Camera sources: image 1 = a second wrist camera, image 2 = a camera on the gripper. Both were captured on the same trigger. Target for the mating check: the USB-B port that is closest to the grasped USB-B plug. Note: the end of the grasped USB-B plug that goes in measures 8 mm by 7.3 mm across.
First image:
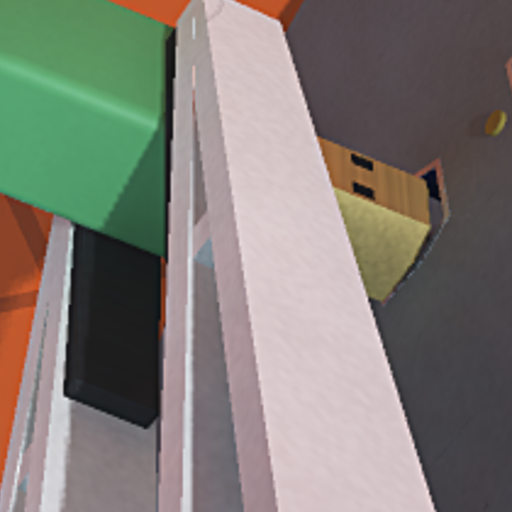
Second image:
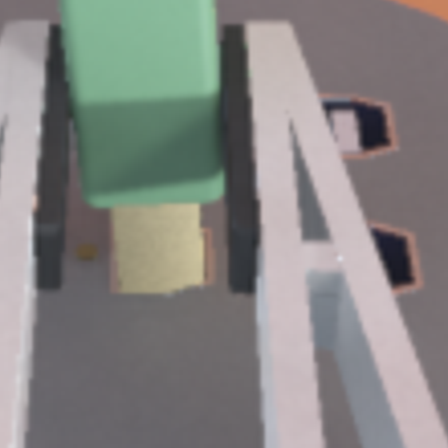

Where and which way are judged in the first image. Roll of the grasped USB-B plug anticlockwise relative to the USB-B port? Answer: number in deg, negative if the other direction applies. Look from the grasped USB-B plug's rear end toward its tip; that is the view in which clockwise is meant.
0

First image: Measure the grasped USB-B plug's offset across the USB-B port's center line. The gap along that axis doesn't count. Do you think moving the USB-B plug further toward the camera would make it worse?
Yes

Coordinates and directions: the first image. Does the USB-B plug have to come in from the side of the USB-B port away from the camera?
No

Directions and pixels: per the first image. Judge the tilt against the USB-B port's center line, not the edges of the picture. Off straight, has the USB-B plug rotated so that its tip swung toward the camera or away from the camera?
Toward the camera

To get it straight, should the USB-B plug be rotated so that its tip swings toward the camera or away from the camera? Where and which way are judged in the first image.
Away from the camera

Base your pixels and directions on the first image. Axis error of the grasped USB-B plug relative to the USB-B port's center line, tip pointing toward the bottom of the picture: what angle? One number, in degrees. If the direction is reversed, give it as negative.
-2

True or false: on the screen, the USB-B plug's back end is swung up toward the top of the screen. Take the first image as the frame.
False
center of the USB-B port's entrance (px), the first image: (410, 225)
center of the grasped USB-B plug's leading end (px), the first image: (406, 237)
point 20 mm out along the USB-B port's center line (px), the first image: (185, 125)
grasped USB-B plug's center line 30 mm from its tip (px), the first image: (48, 92)
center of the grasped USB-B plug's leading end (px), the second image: (162, 264)
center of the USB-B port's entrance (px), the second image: (161, 255)
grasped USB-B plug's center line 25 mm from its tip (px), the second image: (142, 30)
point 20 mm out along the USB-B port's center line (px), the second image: (164, 80)
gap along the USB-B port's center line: 1 mm
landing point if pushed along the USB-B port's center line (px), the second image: (162, 269)
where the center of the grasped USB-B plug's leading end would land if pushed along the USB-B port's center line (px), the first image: (413, 240)

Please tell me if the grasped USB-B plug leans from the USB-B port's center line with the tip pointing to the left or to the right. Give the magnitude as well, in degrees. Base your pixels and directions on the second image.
right, 4°
